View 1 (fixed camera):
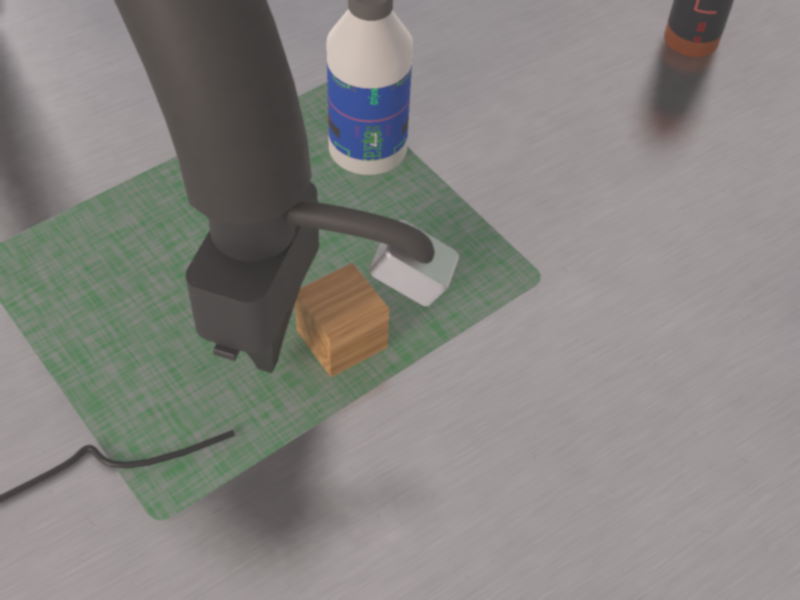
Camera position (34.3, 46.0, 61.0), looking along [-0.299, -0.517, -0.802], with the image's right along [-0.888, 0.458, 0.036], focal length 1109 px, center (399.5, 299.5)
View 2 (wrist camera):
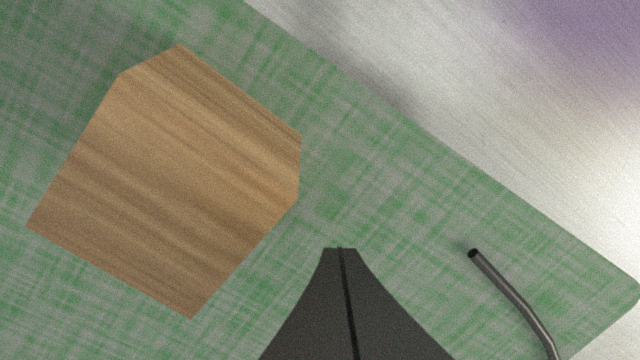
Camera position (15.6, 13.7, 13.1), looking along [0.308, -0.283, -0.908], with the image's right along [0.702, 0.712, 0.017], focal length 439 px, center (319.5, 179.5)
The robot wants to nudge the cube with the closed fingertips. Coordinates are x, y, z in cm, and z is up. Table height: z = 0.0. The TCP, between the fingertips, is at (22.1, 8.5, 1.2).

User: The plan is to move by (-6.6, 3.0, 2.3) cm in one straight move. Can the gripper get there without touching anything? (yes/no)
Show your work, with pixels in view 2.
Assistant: Path of the gripper's tip: (338, 258) to (232, 52)
Height above the table: 1.2 cm to 3.5 cm
After 2.5 cm, a finger hits the cube at (270, 227).
Answer: no

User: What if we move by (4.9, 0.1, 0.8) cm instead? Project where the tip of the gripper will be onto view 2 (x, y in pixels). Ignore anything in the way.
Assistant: (439, 354)
